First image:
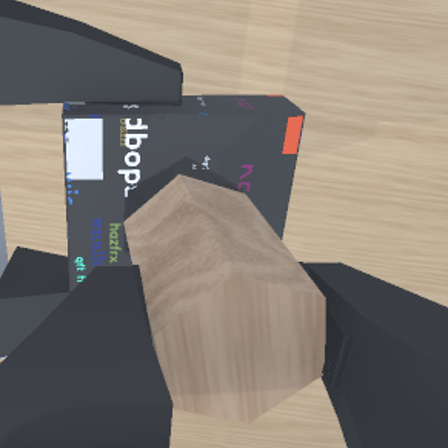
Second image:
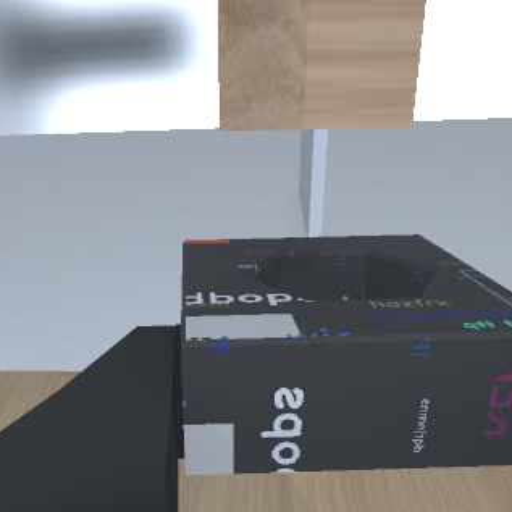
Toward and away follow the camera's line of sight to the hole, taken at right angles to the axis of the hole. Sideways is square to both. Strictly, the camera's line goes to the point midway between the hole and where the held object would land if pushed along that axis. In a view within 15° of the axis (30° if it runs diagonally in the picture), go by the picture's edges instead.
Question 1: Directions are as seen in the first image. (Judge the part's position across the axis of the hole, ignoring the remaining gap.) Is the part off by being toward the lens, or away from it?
Toward the lens, 6 mm.

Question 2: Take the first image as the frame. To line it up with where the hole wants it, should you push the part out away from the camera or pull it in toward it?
Push out

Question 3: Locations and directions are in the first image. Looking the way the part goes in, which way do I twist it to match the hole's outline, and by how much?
Clockwise, 11.8°

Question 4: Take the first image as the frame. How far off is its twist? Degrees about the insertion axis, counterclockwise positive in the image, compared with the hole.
+11.8

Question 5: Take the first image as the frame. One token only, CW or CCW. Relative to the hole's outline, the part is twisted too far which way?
CCW

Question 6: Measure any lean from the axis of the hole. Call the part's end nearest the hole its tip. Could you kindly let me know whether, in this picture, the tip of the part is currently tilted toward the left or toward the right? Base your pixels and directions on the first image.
The tip is tilted toward the left.

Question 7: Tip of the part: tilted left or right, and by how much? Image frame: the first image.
Left by 2.6°

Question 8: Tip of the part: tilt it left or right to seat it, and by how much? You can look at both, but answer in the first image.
Right by 2.6°
